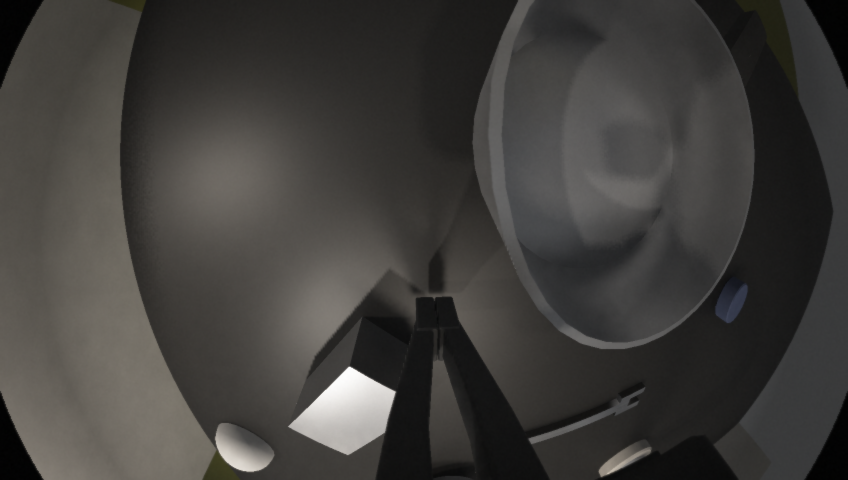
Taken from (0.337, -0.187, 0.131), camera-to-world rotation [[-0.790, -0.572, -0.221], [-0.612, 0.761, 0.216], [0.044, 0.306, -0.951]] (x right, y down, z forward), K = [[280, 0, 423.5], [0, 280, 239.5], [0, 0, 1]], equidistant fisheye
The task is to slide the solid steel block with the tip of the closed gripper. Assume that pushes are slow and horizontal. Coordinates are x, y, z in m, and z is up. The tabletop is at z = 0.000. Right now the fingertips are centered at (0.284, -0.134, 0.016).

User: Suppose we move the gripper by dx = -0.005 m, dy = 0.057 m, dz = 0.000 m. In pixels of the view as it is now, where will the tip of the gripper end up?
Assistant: (379, 381)

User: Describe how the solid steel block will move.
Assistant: It slides, and turns clockwise by about 10° (seen from above).
